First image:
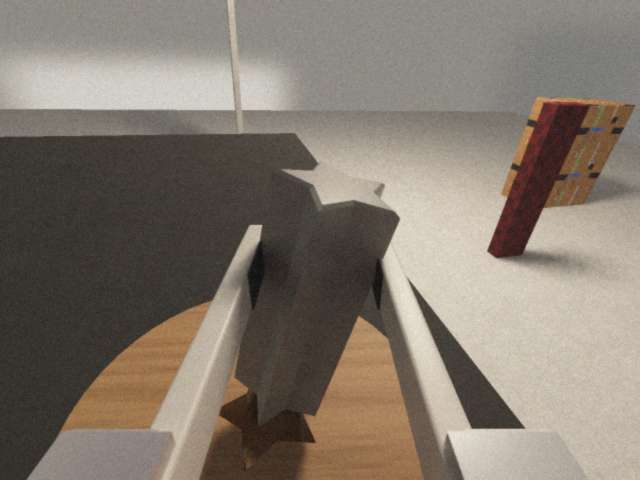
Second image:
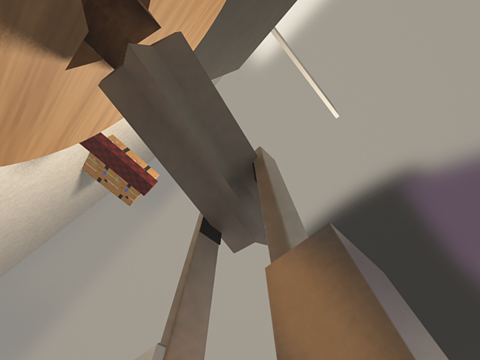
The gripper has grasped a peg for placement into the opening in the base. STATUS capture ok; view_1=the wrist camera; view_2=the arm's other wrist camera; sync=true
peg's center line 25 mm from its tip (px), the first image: (289, 352)
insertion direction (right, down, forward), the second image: [-0.69, -0.68, -0.25]
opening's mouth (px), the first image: (269, 409)
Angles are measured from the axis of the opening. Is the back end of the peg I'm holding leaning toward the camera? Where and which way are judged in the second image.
No.
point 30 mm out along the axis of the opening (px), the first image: (267, 370)
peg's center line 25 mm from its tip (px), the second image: (176, 109)
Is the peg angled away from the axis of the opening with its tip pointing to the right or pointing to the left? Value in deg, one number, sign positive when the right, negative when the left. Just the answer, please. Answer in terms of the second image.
+11
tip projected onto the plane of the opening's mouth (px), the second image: (123, 42)
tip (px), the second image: (141, 60)
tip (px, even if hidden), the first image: (279, 386)
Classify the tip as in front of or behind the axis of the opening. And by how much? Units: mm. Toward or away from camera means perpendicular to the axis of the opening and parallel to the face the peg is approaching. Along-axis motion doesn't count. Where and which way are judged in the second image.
6.8 mm behind
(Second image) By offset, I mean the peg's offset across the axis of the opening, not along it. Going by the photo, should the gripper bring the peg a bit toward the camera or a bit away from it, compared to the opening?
A bit toward the camera, 6.8 mm.
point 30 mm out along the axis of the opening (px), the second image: (177, 87)
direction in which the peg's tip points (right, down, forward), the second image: [-0.53, -0.79, -0.31]
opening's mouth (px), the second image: (120, 29)
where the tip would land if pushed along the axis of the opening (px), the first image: (279, 398)
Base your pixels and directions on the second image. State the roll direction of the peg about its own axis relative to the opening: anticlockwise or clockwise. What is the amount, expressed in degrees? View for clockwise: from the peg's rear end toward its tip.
4° clockwise
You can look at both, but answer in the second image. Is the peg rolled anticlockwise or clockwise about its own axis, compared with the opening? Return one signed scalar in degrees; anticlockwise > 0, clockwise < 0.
-4
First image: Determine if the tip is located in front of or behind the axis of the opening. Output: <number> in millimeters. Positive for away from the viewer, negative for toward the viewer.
+5.1
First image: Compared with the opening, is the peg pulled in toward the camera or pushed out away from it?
Pushed out
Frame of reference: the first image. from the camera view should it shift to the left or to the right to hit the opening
to the left
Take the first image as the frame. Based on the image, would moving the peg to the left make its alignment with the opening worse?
No
